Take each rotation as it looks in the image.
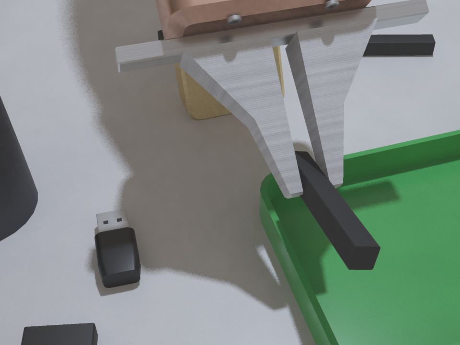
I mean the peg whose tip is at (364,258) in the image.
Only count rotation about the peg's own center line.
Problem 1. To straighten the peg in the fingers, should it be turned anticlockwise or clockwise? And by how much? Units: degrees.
16° anticlockwise
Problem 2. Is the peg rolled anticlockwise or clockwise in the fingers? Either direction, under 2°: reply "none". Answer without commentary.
clockwise
